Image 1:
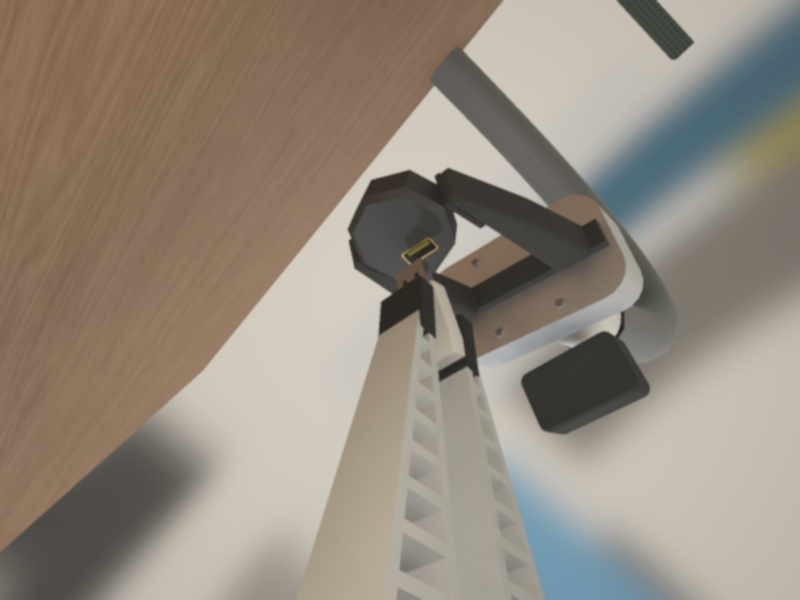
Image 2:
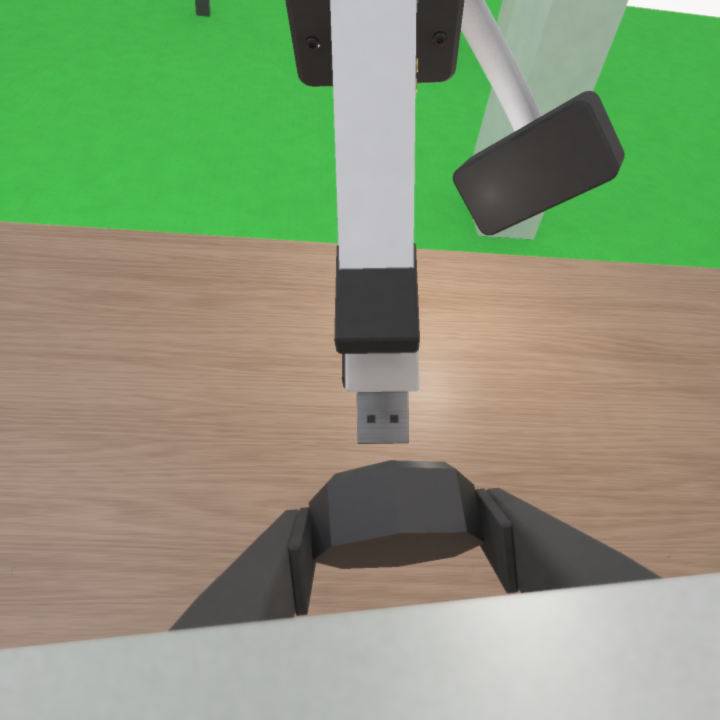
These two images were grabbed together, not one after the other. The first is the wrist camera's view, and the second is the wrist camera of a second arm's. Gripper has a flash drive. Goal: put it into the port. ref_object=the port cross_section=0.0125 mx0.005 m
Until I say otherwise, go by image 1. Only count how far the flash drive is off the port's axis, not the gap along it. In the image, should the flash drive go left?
No
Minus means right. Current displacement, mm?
1.9 mm
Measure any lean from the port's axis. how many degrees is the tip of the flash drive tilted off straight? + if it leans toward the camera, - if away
+13°
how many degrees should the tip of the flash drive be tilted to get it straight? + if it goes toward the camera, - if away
-13°
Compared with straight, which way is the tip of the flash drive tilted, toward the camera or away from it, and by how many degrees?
Toward the camera, 13°
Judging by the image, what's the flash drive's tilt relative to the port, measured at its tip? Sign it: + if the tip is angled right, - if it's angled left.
-24°
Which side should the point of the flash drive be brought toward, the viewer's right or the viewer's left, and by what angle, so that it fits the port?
The viewer's right, 24°
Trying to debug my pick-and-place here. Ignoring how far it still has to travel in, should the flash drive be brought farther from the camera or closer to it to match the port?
Closer
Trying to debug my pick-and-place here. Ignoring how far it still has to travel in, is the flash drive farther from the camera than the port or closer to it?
Farther
